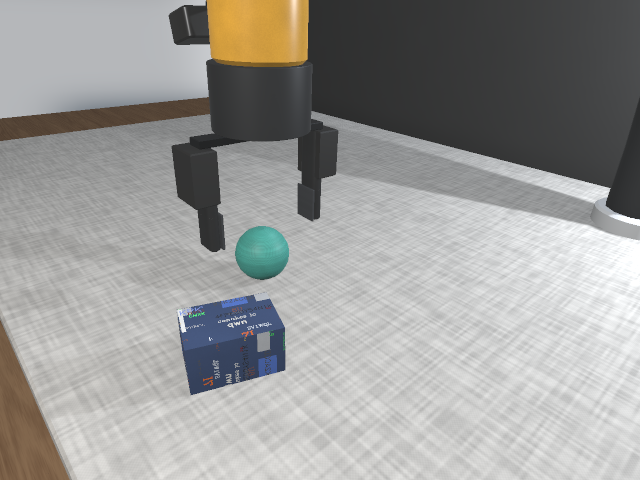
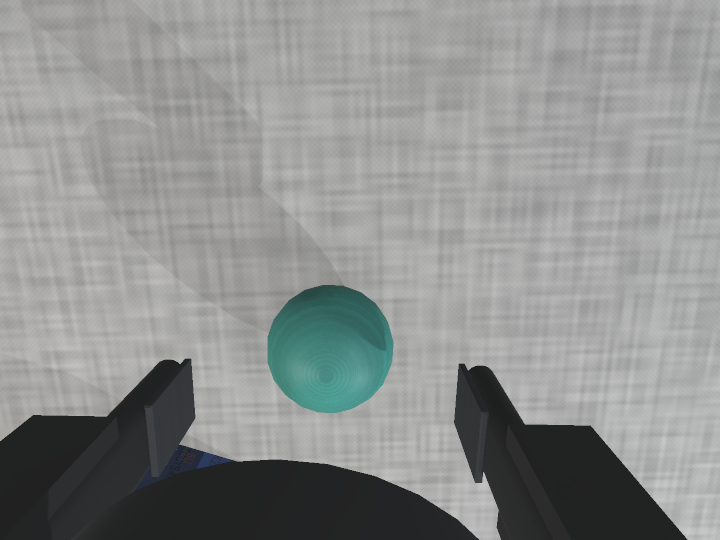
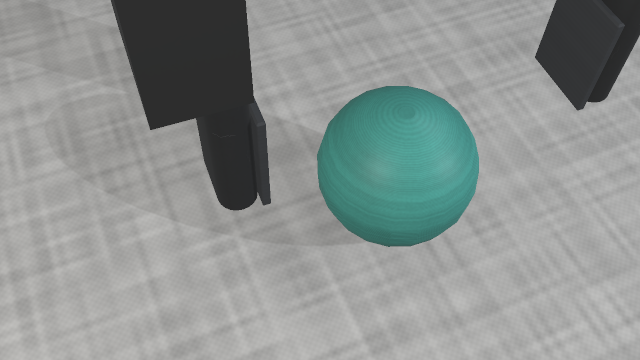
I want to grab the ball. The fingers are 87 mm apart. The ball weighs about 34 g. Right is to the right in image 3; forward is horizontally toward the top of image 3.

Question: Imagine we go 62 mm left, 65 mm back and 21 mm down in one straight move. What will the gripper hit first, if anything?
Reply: The ball
